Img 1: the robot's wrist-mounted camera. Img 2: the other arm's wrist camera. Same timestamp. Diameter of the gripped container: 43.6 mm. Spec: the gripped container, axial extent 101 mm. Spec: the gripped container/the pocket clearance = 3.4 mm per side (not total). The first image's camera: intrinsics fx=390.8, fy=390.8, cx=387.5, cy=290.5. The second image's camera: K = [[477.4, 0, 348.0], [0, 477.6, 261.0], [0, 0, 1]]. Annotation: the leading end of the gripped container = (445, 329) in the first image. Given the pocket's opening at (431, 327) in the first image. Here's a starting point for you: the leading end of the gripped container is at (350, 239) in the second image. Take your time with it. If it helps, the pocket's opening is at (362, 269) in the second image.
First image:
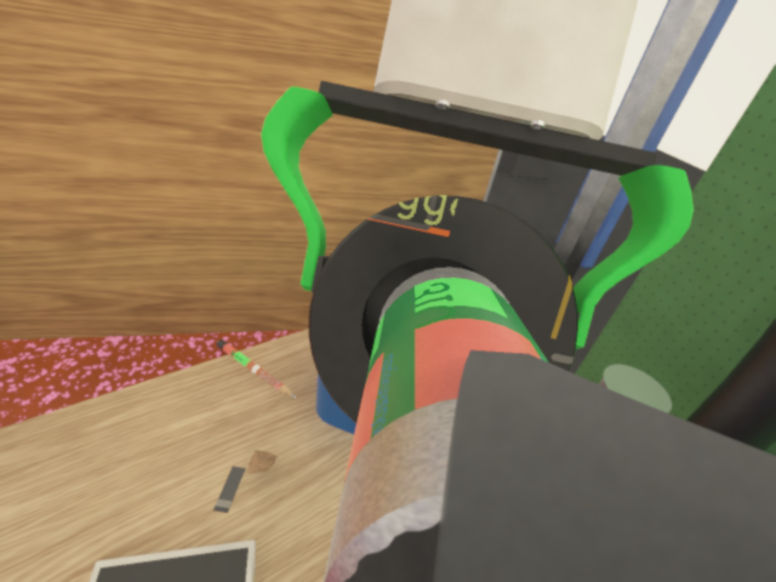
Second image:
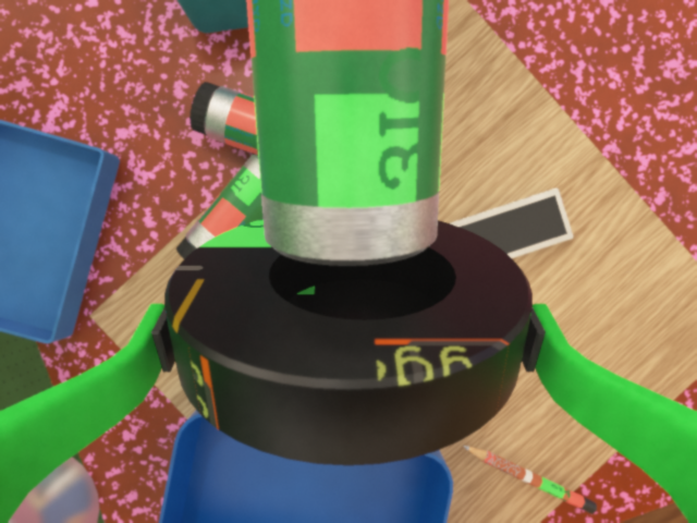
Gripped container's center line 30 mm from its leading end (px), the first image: (453, 377)
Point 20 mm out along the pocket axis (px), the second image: (362, 199)
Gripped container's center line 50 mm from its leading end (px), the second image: (348, 25)
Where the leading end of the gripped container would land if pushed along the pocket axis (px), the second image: (350, 274)
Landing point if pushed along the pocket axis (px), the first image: (442, 321)
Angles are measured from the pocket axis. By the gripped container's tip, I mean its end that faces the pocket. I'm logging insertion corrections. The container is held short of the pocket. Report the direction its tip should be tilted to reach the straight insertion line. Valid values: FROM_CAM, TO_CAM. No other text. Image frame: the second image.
FROM_CAM
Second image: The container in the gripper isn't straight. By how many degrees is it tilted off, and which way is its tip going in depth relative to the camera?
7°, tip toward the camera
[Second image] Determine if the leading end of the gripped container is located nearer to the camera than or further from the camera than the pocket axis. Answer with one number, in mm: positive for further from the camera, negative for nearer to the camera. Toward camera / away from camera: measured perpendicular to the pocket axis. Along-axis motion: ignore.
-3.3
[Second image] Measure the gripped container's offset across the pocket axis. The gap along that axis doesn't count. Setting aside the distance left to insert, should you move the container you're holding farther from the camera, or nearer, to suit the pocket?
Farther
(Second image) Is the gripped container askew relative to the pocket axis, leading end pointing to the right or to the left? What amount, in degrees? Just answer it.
Right, 1°
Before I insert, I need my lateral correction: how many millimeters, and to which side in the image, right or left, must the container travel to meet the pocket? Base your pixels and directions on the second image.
3.1 mm, right
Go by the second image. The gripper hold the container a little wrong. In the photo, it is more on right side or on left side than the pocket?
Left side
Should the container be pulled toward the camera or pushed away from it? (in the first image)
pushed
